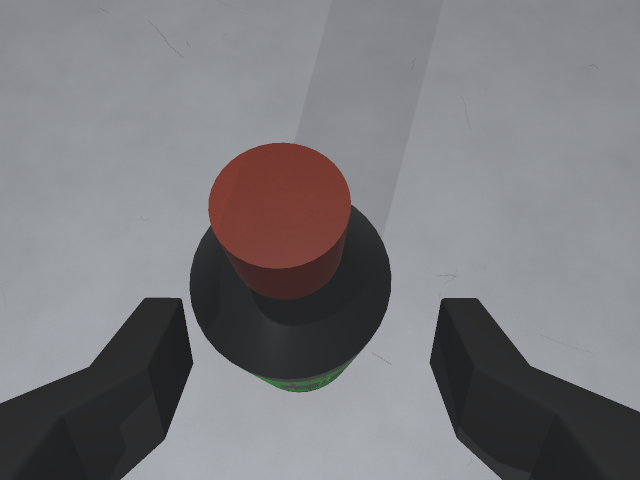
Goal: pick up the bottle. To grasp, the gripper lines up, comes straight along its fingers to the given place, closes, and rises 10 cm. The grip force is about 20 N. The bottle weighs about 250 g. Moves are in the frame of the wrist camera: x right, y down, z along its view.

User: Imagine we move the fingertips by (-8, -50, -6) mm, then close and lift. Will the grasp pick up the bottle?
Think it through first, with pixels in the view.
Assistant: Open fingertips: (146, 127) and (409, 129)
Their height above the table: 143 mm
Way in: clear.
The fingers overlap it by 23 mm from their tips.
Width at the pads: 27 mm
Once gripped, the pads press on it about 5° from head-on.
Weight: about 250 g
Center of mass: (296, 306)
The pads can hold that.
Answer: Yes.

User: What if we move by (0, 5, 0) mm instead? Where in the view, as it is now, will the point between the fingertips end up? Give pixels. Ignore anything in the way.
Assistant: (312, 353)

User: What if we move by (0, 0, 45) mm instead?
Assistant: (314, 303)
